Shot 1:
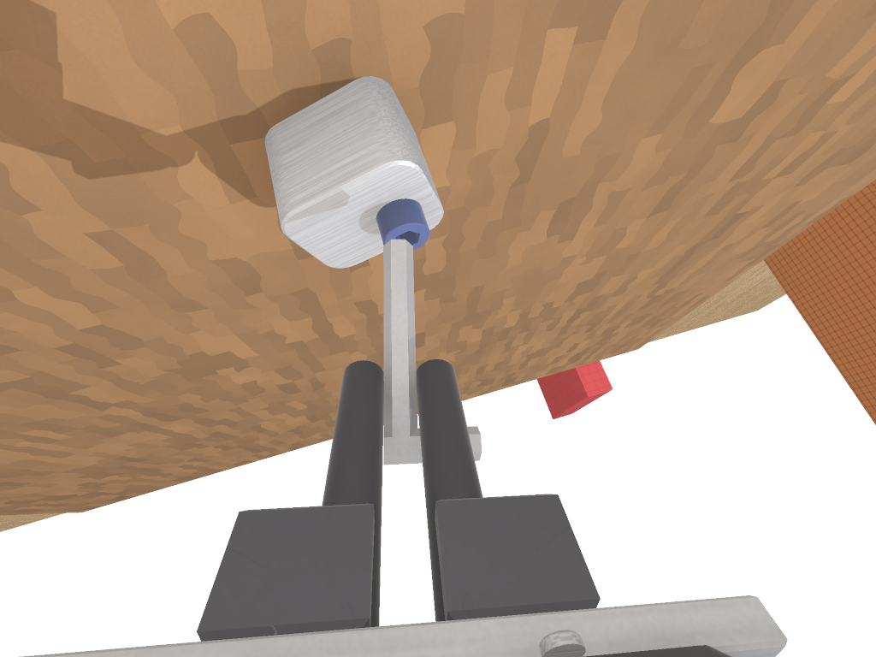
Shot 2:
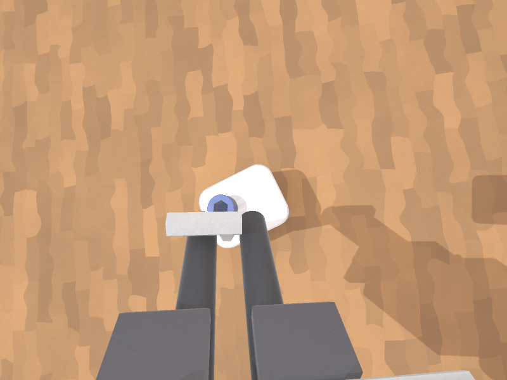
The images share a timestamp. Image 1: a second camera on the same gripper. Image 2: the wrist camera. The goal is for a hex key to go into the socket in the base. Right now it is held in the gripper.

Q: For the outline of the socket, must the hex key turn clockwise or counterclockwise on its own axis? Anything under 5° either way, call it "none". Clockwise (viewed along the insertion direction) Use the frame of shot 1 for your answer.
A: counterclockwise
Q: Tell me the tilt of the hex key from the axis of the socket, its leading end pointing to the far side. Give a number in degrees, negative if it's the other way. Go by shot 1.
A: -4
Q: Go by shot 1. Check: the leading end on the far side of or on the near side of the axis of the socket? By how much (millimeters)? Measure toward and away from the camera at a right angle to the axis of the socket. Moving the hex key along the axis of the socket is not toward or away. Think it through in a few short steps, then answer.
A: Shot 1: leading end at [398, 244], socket at [407, 239]
Shot 2: leading end at [226, 234], socket at [220, 208]
Let g be the gap along the axis, d the offset away from shot 1's camera, and s the offset to the right in shot 1
s ≈ -3.0 mm
In shot 1 it looks 0.5 mm out along the axis: 0.83 g + 0.55 d + 0.01 s = 0.5
In shot 2 it looks 12.4 mm across the axis (down is positive): -0.93 d + 0.36 s = 12.4
Solving: g = 10.2 mm, d = -14.5 mm
Answer: near side, 14.5 mm
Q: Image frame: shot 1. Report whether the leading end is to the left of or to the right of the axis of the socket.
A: left
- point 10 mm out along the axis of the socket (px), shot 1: [415, 266]
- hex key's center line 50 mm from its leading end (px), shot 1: [400, 430]
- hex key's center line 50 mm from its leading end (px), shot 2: [228, 224]
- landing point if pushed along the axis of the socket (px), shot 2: [231, 233]
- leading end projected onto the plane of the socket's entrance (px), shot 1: [389, 215]
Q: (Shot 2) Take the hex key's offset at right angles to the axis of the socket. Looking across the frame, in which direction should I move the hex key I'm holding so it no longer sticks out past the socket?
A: To the left.
